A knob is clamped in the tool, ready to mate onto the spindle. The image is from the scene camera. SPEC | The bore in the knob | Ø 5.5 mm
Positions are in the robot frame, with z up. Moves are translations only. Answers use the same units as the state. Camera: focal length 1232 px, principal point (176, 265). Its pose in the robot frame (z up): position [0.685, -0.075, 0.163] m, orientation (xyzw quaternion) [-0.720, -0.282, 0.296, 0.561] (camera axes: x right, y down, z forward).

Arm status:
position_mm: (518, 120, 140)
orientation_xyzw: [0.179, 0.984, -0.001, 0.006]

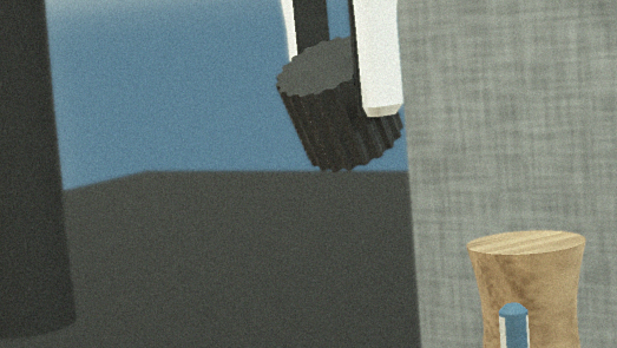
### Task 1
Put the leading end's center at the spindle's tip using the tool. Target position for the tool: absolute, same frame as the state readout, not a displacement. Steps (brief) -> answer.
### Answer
Now at (518, 120, 140)
Move by (42, -9, -29)
x: 518 + 42 = 560
y: 120 - 9 = 111
z: 140 - 29 = 111
Final answer: (560, 111, 111)

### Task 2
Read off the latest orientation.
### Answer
[0.179, 0.984, -0.001, 0.006]

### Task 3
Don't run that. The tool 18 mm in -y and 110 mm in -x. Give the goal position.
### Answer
(408, 102, 140)
